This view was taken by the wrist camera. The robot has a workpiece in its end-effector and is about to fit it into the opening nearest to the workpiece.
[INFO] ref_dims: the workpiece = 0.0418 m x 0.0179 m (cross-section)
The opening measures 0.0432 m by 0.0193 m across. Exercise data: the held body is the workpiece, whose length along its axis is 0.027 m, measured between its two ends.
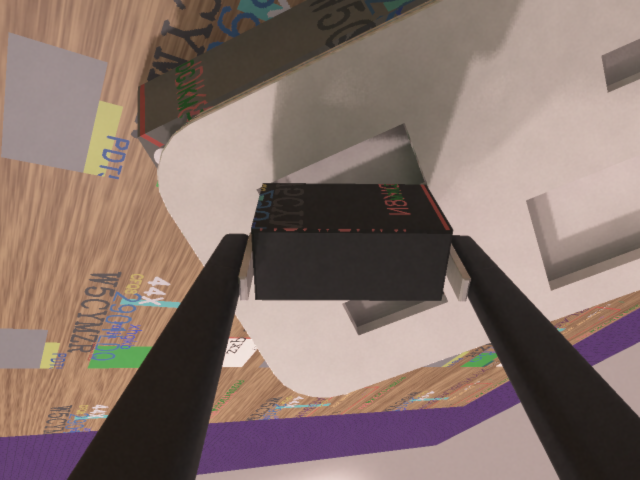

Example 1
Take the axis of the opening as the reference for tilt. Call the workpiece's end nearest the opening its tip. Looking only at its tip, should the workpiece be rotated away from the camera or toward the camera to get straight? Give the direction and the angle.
Away from the camera, 2°
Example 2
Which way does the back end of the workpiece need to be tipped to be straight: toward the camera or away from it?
The back end needs to be tipped toward the camera.
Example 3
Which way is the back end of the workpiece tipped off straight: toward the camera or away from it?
The back end is tipped away from the camera.
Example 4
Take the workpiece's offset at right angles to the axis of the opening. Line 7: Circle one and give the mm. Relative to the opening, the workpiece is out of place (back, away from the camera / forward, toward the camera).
Back, away from the camera, 4.7 mm
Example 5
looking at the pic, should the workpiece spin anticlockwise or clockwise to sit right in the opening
anticlockwise
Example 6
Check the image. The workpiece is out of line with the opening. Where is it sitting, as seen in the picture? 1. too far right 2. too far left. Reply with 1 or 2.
2
